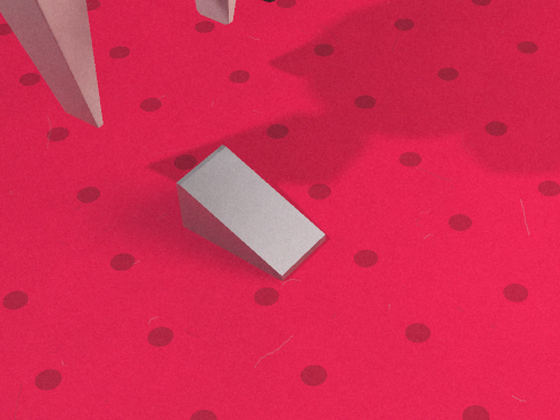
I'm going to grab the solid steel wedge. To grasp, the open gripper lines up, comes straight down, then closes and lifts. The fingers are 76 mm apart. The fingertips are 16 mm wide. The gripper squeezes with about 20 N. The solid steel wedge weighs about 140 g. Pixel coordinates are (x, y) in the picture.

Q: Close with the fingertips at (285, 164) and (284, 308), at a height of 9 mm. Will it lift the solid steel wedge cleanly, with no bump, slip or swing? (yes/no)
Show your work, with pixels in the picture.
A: Way in: clear.
The fingers overlap it by 7 mm from their tips.
They meet a corner or a slope.
That's too steep for friction to hold.
Answer: no
